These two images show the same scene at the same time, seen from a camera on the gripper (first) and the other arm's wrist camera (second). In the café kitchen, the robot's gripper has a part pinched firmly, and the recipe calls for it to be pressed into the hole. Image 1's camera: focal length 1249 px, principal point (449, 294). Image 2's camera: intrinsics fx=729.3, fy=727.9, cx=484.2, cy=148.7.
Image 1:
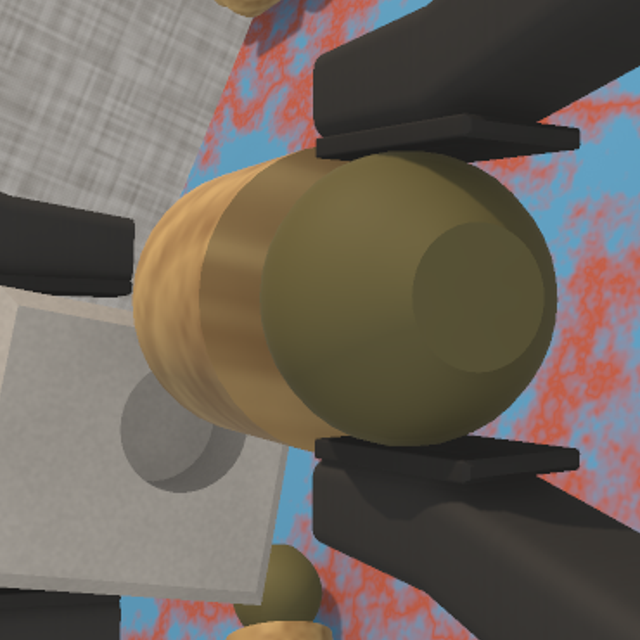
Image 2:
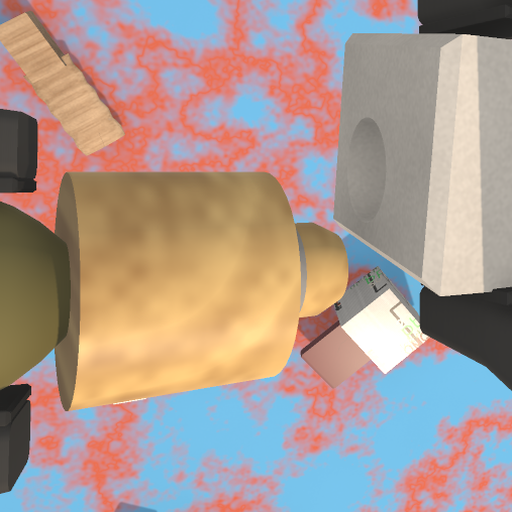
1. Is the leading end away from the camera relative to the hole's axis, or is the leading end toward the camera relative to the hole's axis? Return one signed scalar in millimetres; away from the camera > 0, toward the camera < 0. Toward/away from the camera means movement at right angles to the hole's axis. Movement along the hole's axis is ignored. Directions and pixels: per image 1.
2.7

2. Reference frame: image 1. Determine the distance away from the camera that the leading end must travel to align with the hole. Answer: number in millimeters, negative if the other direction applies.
-2.7

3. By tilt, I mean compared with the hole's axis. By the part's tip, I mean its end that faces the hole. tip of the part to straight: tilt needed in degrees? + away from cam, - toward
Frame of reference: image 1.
-5°
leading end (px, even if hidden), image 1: (233, 302)
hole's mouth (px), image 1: (185, 426)
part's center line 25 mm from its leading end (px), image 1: (306, 300)
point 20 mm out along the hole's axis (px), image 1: (250, 441)
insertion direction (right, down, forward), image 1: [-0.54, 0.00, 0.84]
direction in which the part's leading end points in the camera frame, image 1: [-0.46, 0.01, 0.89]
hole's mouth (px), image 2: (365, 169)
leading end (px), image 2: (333, 266)
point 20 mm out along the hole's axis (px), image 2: (233, 168)
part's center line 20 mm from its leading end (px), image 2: (203, 277)
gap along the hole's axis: 3.4 mm
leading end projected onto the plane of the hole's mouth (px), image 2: (354, 265)
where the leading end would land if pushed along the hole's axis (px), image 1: (223, 302)

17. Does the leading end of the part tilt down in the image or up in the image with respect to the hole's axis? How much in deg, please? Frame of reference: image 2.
up, 1 degree

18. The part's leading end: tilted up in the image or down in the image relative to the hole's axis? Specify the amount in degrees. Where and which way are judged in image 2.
up, 1 degree
